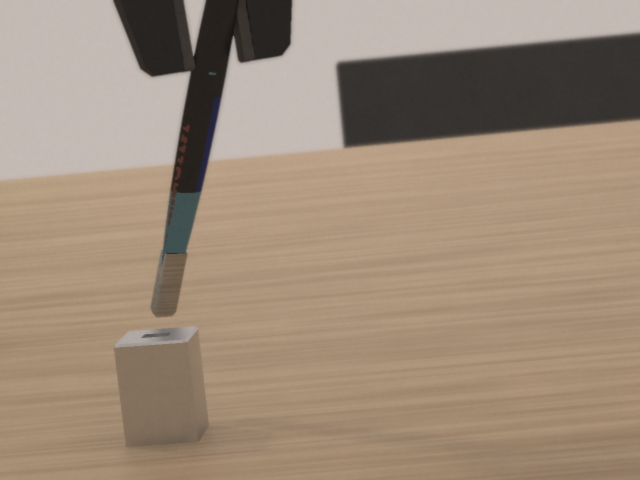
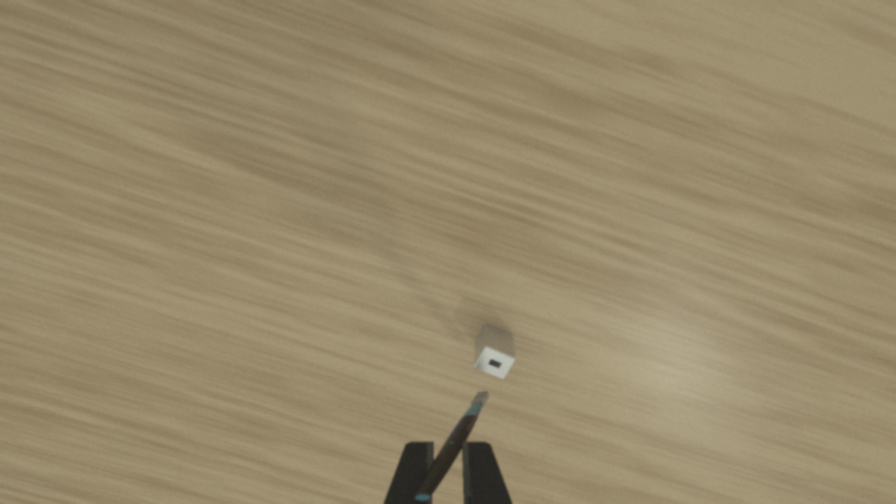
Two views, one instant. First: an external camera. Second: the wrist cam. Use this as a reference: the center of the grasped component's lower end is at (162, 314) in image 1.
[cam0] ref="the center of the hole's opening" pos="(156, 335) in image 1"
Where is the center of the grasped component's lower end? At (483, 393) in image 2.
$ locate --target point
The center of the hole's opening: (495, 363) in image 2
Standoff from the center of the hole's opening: 1 mm

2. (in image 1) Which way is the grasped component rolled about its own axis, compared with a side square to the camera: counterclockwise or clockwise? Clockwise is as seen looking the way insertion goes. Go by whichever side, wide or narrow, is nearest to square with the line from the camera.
Counterclockwise

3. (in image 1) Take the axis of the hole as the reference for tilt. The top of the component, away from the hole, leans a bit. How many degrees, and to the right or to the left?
15.7° to the right

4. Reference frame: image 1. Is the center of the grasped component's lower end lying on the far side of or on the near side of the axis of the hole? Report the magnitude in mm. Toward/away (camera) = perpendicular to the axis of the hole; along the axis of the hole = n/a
13 mm to the far side

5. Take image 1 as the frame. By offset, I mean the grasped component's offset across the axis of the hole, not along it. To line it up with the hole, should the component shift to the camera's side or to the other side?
the camera's side
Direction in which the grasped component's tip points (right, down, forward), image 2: [0.27, -0.09, 0.96]
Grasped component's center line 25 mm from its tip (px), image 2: (467, 421)

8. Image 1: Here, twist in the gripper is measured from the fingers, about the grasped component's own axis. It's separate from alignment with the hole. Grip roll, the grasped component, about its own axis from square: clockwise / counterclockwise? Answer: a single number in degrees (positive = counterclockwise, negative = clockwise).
13.0
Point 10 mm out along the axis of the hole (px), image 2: (495, 381)
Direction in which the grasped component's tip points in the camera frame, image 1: [-0.21, 0.91, 0.37]
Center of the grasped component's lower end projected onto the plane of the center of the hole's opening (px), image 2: (483, 392)
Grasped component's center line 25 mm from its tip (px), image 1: (188, 175)
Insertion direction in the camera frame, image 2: [0.05, -0.39, 0.92]

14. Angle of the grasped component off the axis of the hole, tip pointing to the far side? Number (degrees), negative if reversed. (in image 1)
15.1

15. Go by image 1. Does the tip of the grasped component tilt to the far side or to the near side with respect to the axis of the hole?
Far side
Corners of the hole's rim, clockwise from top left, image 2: (490, 358), (502, 363), (499, 368), (487, 364)

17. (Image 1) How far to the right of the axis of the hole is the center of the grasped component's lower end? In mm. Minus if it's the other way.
1

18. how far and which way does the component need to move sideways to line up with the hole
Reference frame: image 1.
1 mm left

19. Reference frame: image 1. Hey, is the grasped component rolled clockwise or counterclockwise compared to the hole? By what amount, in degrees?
39.1° counterclockwise
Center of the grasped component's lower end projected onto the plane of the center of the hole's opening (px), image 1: (162, 318)

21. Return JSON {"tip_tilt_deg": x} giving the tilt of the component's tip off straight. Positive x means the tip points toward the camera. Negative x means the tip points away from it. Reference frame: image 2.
{"tip_tilt_deg": -18.3}

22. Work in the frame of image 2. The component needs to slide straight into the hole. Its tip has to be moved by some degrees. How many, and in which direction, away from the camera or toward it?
18.3 degrees, toward the camera.

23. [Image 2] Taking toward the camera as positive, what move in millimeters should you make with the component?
12 mm
